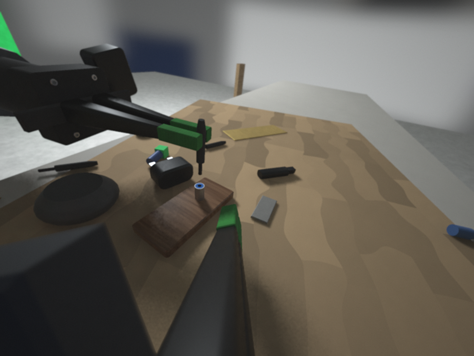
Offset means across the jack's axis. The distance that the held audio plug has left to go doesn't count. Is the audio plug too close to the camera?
No.

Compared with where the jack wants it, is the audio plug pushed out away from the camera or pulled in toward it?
Pushed out
